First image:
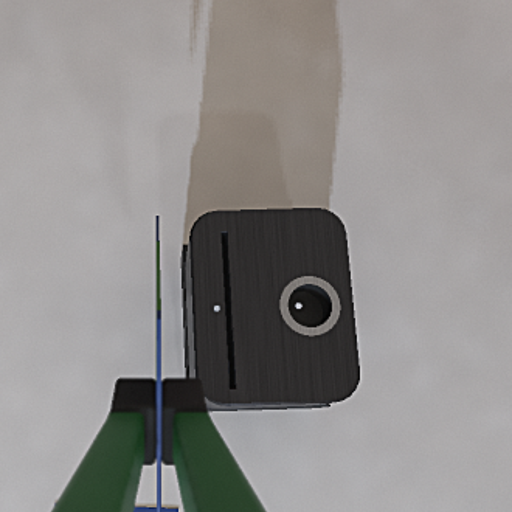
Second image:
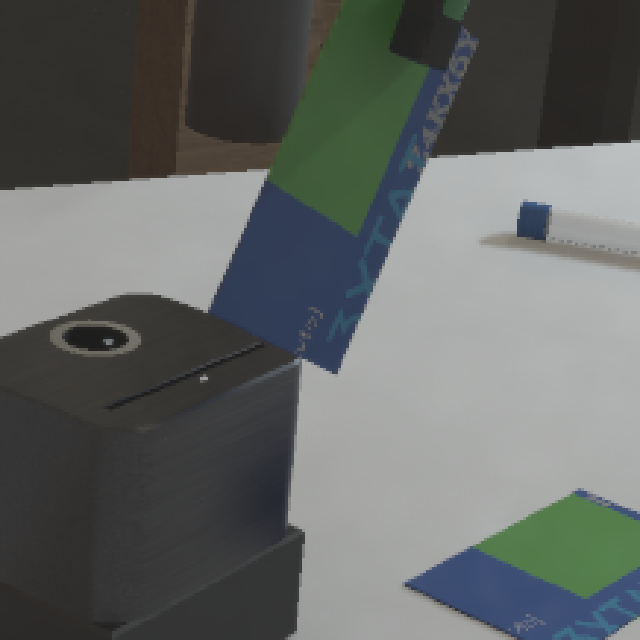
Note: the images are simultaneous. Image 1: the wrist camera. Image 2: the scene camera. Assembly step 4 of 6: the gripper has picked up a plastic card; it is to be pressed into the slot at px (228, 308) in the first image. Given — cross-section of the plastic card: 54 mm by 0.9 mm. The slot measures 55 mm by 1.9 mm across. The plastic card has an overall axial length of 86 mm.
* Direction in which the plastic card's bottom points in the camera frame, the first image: [-0.01, -0.30, 0.96]
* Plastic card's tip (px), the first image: (157, 296)
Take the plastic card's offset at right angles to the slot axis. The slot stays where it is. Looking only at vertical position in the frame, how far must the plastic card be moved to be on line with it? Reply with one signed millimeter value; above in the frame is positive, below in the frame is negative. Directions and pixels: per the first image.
-1.3 mm
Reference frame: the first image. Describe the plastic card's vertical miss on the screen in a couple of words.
Too far up
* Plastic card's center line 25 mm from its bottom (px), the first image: (157, 326)
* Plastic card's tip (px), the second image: (275, 345)
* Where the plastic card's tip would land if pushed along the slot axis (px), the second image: (269, 409)
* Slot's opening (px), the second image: (189, 374)
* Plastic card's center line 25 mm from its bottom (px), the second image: (319, 242)
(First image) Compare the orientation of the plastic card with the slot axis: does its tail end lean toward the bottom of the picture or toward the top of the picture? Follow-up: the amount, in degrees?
31 deg down
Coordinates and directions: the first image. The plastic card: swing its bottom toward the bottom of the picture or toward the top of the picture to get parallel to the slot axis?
Down
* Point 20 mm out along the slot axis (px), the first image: (234, 297)
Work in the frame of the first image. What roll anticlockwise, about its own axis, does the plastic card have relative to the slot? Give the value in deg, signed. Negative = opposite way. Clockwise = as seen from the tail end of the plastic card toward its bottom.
-2
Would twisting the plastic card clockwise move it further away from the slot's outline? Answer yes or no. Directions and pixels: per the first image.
Yes
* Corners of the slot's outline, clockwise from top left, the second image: (105, 406), (260, 342), (266, 344), (111, 409)
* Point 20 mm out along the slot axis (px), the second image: (195, 293)
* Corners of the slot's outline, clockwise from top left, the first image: (221, 233), (227, 233), (235, 387), (229, 387)
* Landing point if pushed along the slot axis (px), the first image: (157, 304)
